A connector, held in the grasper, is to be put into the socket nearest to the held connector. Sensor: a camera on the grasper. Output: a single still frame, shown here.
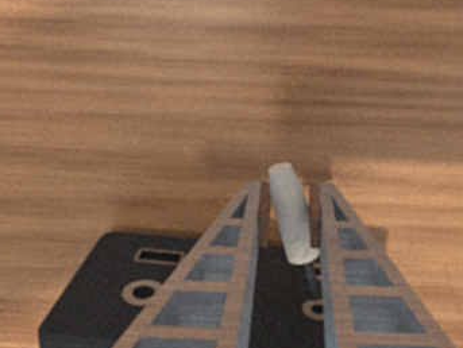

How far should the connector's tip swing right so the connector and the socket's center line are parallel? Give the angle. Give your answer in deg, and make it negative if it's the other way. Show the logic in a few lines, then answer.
Tip at (315, 298)
30 mm back along its center line: (289, 201)
If it were straight, that would be at (326, 199)
The difference has a component of 36.9 px left
At about 3.95 px/mm, that's 36.9 / 3.95 = 9.3 mm
Its back end leans asin(9.3 / 30) = 18° that way, so its tip points right
Answer: -18
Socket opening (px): (318, 309)
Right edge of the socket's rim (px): (326, 310)
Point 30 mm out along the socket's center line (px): (329, 211)
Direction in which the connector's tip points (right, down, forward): [0.25, 0.92, 0.31]
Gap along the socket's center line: 3.0 mm
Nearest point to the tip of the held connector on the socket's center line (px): (319, 299)
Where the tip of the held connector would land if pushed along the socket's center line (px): (314, 307)
